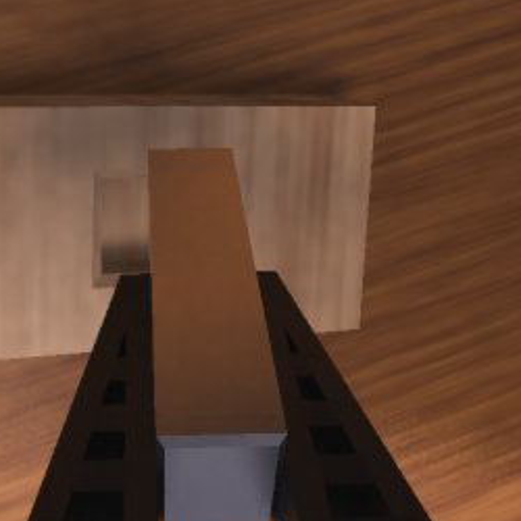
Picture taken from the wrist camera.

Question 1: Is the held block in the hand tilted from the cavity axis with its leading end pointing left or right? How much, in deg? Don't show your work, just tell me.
11° right
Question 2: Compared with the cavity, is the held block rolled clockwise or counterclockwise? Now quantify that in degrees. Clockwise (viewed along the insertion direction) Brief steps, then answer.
Across its leading end, its midline runs from [153, 193] to [223, 192]
Matched to the cavity, that would run from [153, 190] to [223, 194]
So it's rolled about 5° counterclockwise
Answer: 5° counterclockwise
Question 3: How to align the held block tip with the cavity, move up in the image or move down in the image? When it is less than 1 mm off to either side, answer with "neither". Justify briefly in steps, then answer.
Leading end at [188, 192], cavity at [137, 228]
Gap along the axis ≈ 23.8 mm
Pushed straight in, it lands at [150, 159]
Its miss has a component of 68.4 px up in the image
Scale that way ≈ 5.38 px/mm
Offset = 68.4 / 5.38 = 12.7 mm
Answer: Down
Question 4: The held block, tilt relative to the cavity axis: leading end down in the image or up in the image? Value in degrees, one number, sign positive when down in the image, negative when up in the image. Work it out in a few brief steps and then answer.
Leading end at [188, 192]
30 mm back along its center line: [204, 357]
If it were straight, that would be at [266, 262]
The difference has a component of 101.4 px down in the image
At about 8.46 px/mm, that's 101.4 / 8.46 = 12.0 mm
Its tail end leans asin(12.0 / 30) = 24° that way, so its leading end points up in the image
Answer: -24
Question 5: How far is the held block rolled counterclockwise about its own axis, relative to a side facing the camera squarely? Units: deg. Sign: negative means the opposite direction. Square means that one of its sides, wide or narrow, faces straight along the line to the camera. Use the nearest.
-6
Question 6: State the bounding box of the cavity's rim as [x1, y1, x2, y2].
[102, 178, 173, 278]
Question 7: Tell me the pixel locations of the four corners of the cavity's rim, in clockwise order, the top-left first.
[104, 180], [173, 178], [170, 274], [102, 278]
